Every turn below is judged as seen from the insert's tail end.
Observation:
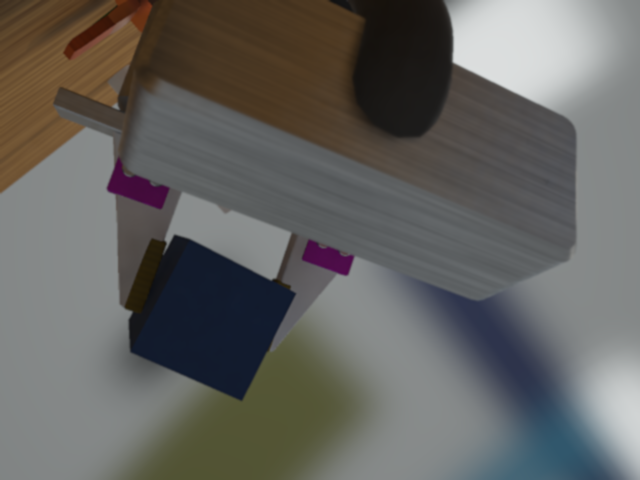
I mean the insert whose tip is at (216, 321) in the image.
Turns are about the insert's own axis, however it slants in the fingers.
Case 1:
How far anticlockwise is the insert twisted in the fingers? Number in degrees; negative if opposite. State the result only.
8.0

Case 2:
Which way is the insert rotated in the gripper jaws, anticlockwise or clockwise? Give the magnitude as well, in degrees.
Anticlockwise, 8.0°

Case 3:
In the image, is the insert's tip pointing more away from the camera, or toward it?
Toward
